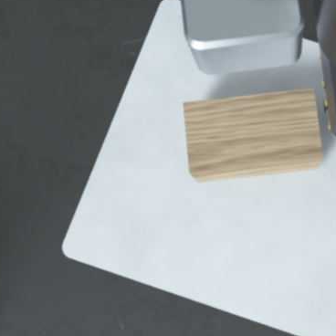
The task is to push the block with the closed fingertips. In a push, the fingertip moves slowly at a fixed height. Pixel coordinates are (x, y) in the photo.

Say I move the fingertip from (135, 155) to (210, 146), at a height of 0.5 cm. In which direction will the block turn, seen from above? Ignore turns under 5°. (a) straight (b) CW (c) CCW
a
